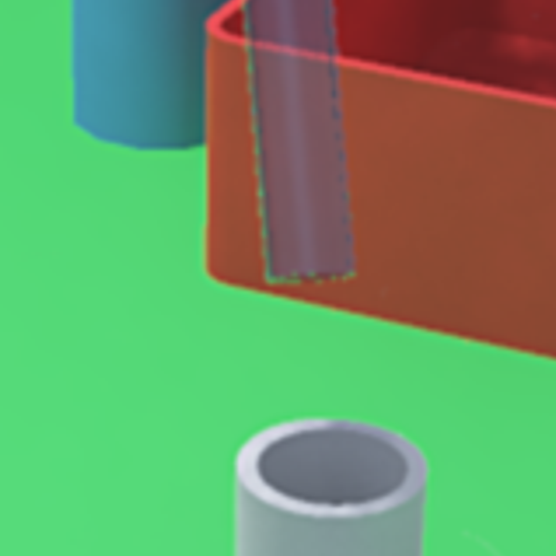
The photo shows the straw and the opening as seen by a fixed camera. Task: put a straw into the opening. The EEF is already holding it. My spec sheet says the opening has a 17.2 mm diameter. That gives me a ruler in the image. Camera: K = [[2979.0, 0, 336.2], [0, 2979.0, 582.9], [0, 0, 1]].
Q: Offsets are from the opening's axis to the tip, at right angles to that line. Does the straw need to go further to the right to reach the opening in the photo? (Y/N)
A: Y

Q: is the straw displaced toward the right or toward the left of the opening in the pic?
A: toward the left

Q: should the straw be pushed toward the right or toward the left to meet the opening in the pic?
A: toward the right

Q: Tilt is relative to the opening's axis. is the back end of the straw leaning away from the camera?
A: yes

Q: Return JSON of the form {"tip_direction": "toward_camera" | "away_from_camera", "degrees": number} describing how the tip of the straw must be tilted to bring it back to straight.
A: {"tip_direction": "away_from_camera", "degrees": 32}

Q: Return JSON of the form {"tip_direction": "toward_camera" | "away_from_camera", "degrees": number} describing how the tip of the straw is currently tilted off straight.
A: {"tip_direction": "toward_camera", "degrees": 32}

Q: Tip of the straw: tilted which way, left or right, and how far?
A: 7° to the right
